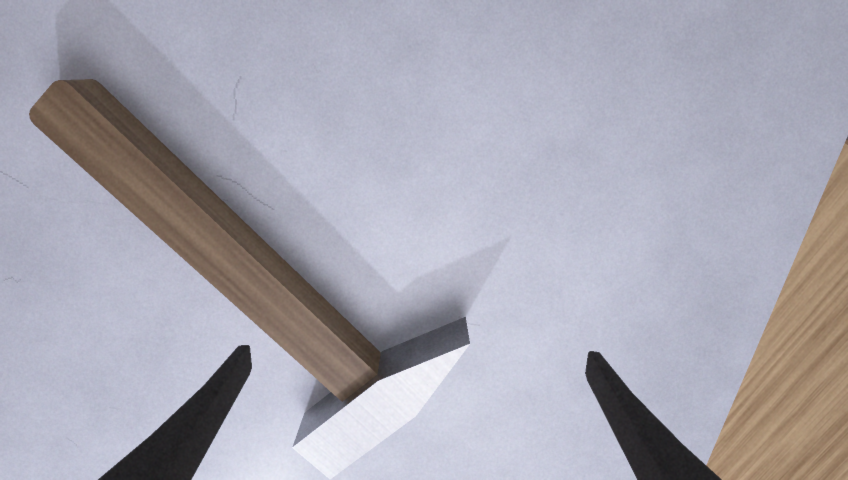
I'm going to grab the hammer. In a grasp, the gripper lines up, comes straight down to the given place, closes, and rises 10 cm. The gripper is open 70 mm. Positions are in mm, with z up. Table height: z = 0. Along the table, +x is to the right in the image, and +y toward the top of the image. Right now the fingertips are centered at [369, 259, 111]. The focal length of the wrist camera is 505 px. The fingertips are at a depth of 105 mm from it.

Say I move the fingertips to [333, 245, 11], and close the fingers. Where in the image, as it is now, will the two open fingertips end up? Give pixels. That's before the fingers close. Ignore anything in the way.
[246, 254] and [419, 257]

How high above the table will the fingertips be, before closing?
11 mm

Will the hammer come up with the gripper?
No.

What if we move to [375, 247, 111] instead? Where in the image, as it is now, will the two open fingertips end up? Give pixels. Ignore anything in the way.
[283, 405] and [607, 411]

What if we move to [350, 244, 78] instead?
[227, 341] and [476, 345]

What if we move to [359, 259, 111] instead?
[200, 356] and [535, 363]

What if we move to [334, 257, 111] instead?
[86, 367] and [419, 373]

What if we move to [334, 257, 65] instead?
[185, 279] and [421, 284]

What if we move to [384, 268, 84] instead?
[338, 268] and [615, 274]

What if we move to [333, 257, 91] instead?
[133, 321] and [416, 326]

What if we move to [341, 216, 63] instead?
[229, 391] and [443, 395]
